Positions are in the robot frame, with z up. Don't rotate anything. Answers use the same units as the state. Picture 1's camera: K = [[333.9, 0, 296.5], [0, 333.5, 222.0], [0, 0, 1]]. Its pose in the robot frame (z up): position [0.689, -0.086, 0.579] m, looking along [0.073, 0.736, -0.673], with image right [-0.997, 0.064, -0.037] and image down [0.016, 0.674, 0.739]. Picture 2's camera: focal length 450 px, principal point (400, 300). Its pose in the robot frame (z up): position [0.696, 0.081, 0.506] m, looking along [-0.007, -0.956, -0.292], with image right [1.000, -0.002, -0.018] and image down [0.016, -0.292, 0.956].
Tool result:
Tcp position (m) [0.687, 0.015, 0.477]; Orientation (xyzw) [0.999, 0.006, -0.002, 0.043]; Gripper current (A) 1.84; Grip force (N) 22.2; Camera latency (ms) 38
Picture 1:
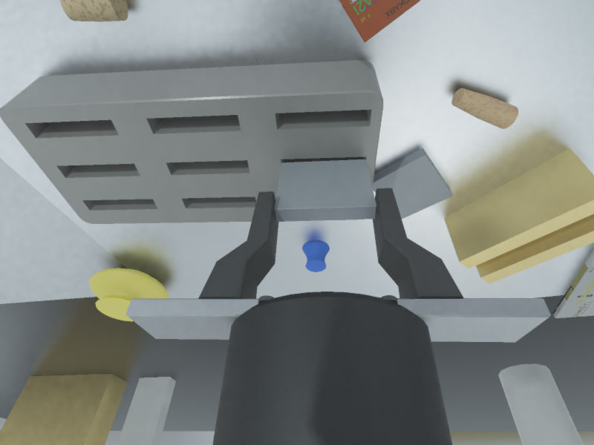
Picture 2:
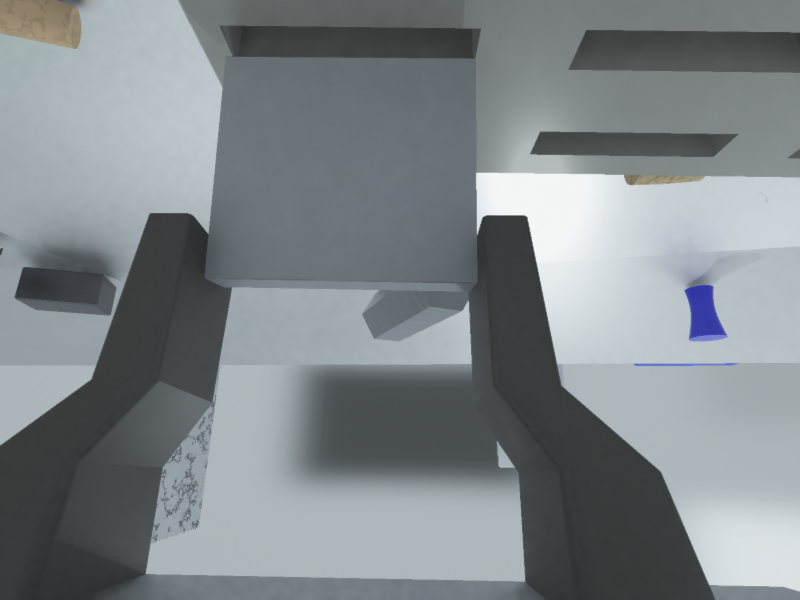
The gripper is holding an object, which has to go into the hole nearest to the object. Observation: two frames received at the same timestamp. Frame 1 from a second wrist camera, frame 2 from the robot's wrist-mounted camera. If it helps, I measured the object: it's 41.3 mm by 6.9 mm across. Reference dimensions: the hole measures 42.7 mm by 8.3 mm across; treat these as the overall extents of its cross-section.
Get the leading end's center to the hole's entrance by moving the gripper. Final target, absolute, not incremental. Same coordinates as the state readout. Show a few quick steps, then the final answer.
Now at [0.687, 0.015, 0.477]
Move by [0.000, 0.001, -0.004]
x: 0.687 + 0.000 = 0.687
y: 0.015 + 0.001 = 0.016
z: 0.477 - 0.004 = 0.473
So: [0.687, 0.016, 0.473]
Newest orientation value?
[0.999, 0.006, -0.002, 0.043]
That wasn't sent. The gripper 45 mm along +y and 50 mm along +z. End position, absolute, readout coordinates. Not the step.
[0.687, 0.060, 0.527]
